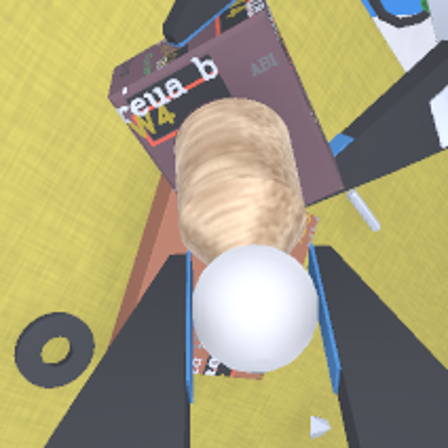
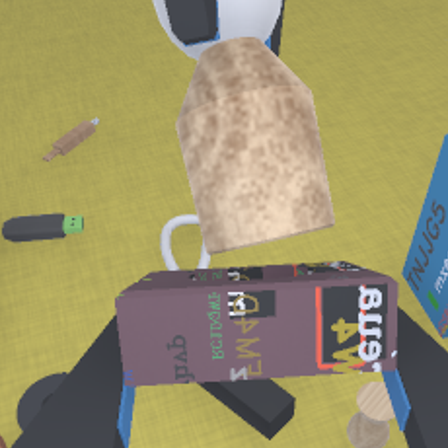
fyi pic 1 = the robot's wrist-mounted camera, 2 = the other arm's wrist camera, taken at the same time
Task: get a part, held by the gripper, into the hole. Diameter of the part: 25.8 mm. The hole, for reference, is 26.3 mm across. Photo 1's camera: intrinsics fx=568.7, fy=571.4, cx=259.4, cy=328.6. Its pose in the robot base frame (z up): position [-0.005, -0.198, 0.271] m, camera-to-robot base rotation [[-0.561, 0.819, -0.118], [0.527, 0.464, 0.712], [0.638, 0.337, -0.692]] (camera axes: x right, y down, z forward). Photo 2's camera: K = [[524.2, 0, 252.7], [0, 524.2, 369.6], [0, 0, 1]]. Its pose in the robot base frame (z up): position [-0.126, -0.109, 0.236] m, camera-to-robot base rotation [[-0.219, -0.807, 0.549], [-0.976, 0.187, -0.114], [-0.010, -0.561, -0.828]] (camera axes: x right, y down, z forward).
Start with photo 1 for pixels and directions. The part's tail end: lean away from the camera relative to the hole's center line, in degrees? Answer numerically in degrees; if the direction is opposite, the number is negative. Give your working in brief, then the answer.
If it were straight, the part would be seen about 30° from end-on
It's seen about 40° from end-on
Its tail end leans 40 - 30 = 10° away from the camera, so its leading end points toward the camera
=> 10

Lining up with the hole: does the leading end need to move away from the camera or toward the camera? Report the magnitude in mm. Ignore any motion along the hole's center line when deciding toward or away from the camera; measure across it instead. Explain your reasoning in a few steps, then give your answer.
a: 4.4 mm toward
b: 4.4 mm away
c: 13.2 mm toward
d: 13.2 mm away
Photo 1: leading end at (232,147), hole at (229,151)
Photo 2: leading end at (270,240), hole at (252,272)
Let g be the gap along the axis, d the offset away from photo 1's camera, and s the offset to the right in photo 1
s ≈ 0.7 mm
In photo 1 it looks -0.7 mm out along the axis: 0.5 g + 0.87 d = -0.7
In photo 2 it looks 6.0 mm out along the axis: 1.0 g + 0.03 d - 0.09 s = 6.0
Solving: g = 6.2 mm, d = -4.4 mm
=> b

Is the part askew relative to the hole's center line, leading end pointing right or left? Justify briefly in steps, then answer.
Leading end at (232,147)
50 mm back along its center line: (258,336)
If it were straight, that would be at (247,305)
The difference has a component of 9.7 px right
At about 5.85 px/mm, that's 9.7 / 5.85 = 1.7 mm
Its tail end leans asin(1.7 / 50) = 2° that way, so its leading end points left
=> left

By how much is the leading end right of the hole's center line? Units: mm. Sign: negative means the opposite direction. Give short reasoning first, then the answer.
Leading end at (232,147), hole at (229,151)
Gap along the axis ≈ 6.3 mm
Pushed straight in, it lands at (231,133)
Its miss has a component of 3.0 px right
Scale that way ≈ 4.26 px/mm
Offset = 3.0 / 4.26 = 0.7 mm
=> 0.7

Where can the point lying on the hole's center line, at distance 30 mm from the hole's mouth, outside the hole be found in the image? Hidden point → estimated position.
(236,229)

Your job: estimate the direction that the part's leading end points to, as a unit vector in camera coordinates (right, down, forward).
[-0.12, -0.83, 0.54]

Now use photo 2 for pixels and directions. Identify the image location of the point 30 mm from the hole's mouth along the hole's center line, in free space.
(244,112)

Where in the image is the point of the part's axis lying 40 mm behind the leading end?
(223,16)

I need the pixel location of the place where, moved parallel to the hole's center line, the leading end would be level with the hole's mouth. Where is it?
(271,272)
